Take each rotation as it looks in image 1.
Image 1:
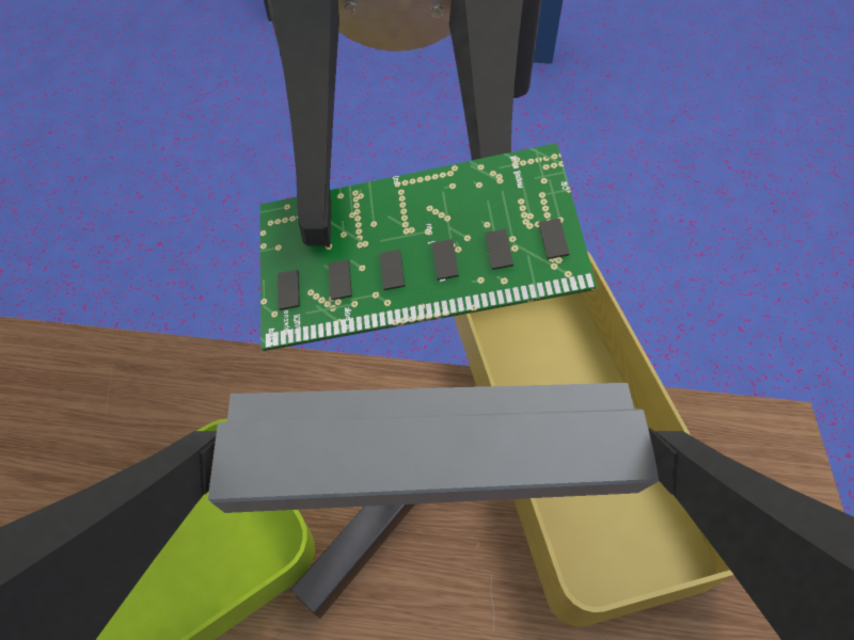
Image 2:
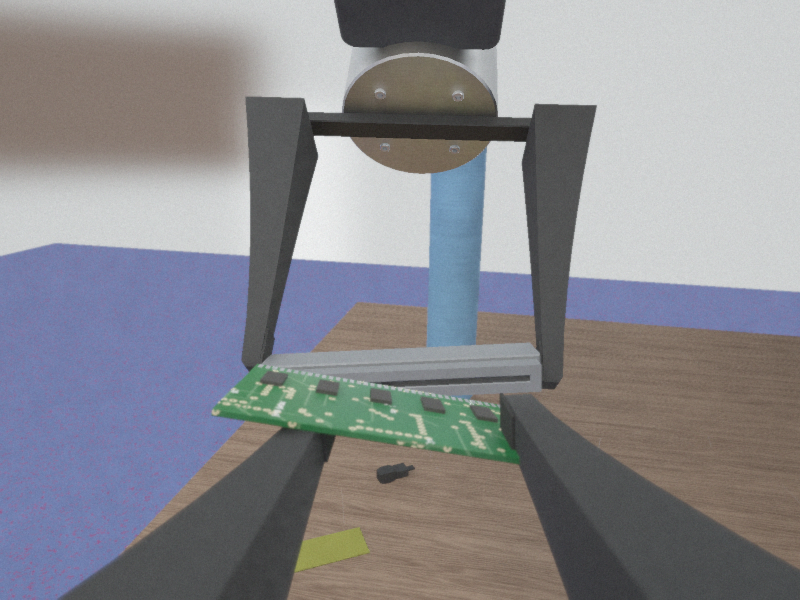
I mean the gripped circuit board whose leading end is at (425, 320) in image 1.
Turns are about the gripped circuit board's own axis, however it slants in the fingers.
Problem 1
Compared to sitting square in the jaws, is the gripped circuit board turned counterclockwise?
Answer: Yes

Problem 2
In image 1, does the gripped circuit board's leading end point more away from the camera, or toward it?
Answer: Toward
